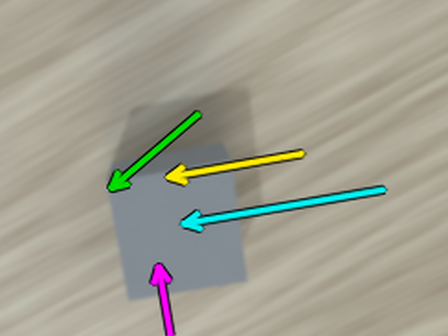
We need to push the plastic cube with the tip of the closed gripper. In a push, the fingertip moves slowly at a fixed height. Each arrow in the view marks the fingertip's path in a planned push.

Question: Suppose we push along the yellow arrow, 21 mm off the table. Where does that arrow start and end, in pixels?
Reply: From (301, 153) to (169, 177)

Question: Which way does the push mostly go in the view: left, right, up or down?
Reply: left

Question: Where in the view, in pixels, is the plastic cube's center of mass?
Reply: (176, 219)

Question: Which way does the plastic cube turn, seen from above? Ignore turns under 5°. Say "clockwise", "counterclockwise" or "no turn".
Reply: counterclockwise
